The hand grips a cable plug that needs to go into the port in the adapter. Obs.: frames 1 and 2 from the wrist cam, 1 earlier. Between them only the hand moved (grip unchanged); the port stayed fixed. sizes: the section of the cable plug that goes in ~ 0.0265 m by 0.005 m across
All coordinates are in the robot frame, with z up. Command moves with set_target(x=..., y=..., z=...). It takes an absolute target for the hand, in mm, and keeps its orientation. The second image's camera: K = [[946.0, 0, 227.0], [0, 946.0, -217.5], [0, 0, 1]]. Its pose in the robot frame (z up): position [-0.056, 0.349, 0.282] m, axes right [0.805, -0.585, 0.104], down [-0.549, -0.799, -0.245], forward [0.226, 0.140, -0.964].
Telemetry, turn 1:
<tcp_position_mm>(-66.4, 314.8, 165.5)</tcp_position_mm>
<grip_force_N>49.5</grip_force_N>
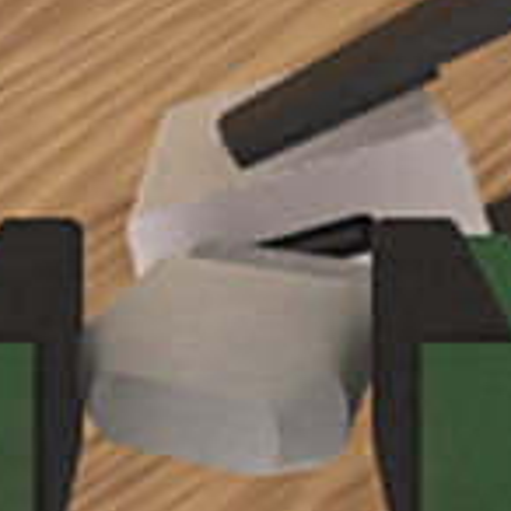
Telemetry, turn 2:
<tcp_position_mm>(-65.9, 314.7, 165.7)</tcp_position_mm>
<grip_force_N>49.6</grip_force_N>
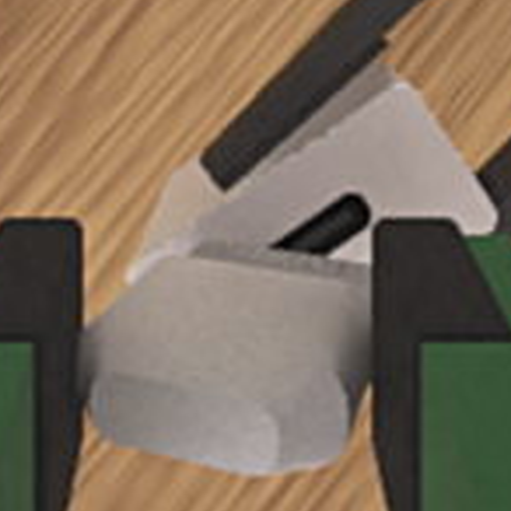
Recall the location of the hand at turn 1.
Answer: (-66.4, 314.8, 165.5)

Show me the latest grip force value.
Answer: 49.6 N

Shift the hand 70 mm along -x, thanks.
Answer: set_target(x=-135.9, y=314.7, z=165.7)
